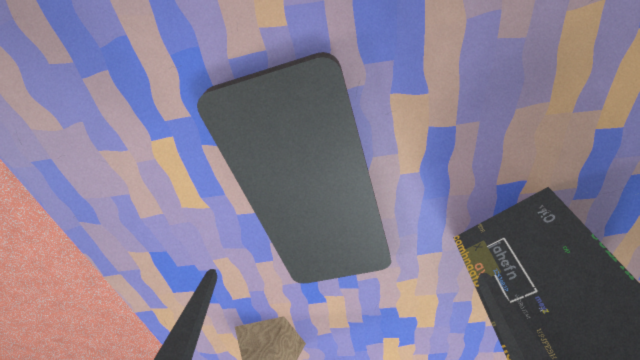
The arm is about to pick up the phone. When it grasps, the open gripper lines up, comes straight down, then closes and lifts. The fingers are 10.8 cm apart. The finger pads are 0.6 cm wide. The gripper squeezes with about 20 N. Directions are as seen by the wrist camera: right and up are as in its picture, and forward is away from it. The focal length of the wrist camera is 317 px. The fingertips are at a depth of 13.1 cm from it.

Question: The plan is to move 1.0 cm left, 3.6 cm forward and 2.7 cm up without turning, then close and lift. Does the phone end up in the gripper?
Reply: No.

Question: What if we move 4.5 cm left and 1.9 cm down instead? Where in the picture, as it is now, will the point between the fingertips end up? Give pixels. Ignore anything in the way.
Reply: (238, 319)
